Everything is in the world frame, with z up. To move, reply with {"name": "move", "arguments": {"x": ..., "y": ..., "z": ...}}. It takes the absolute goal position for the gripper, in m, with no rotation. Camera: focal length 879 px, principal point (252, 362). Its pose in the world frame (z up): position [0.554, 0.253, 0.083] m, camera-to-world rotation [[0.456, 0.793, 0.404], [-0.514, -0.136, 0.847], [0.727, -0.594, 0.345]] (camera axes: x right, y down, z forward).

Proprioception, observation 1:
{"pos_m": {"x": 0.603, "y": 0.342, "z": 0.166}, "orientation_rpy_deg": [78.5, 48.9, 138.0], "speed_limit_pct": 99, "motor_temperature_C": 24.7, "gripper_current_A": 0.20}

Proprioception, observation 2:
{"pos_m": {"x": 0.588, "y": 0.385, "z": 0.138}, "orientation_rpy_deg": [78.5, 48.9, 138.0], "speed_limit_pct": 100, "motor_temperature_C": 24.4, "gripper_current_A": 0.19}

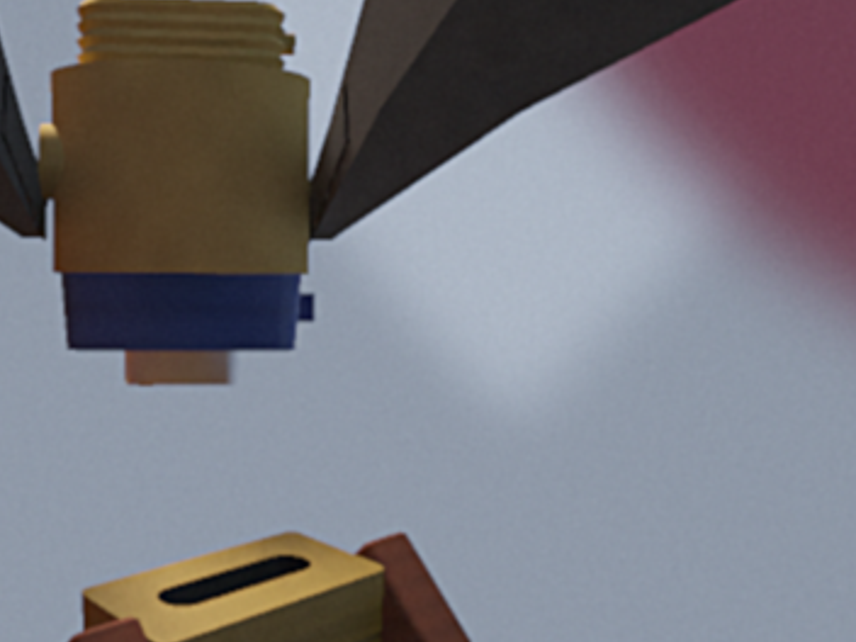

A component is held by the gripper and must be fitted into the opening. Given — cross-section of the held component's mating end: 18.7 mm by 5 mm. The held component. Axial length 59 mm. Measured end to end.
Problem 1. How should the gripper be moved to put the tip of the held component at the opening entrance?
{"name": "move", "arguments": {"x": 0.587, "y": 0.334, "z": 0.116}}
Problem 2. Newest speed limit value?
100%
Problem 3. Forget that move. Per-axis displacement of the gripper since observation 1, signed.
{"x": -0.015, "y": 0.043, "z": -0.028}
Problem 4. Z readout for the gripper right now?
0.138 m
